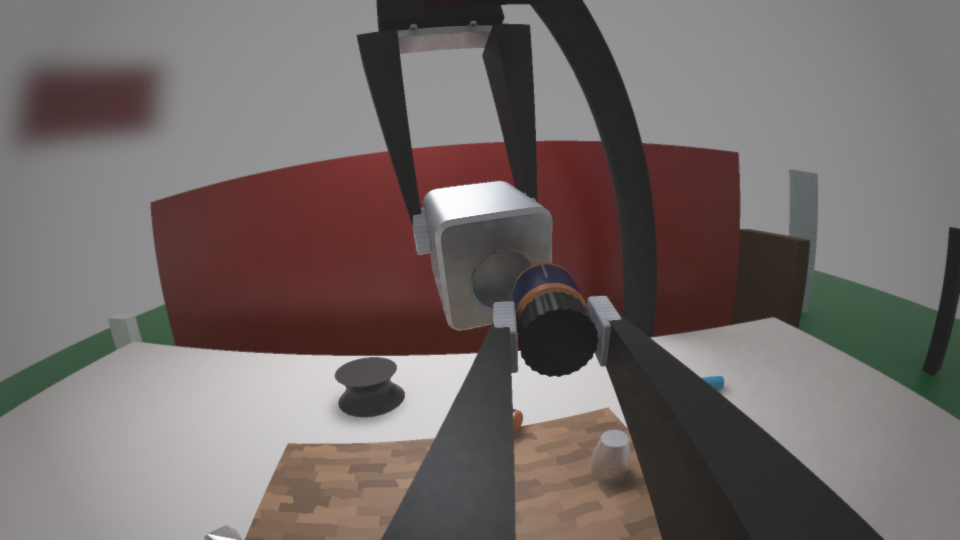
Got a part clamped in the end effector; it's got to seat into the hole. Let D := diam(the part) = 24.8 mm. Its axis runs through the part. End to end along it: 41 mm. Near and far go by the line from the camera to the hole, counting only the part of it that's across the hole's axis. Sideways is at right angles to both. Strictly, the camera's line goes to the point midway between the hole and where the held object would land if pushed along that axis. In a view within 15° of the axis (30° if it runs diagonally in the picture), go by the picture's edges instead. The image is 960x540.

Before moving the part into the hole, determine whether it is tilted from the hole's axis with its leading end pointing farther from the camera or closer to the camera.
Farther

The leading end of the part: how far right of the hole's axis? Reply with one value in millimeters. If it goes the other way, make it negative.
10.8

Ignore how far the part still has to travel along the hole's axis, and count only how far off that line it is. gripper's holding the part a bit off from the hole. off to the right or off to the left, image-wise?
to the right

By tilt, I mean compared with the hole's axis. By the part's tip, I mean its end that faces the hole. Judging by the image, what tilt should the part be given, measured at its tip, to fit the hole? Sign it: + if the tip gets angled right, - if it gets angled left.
-10°

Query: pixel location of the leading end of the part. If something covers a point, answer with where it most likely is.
(543, 290)

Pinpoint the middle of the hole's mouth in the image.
(505, 283)

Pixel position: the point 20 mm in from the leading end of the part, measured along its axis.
(550, 312)

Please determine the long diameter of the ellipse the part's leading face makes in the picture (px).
52

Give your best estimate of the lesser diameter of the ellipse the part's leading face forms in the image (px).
47

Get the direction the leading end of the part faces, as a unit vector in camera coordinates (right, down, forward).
[0.06, -0.32, 0.94]

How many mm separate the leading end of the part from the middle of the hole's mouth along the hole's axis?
11.8 mm

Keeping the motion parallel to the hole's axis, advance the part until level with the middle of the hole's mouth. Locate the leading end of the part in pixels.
(532, 277)
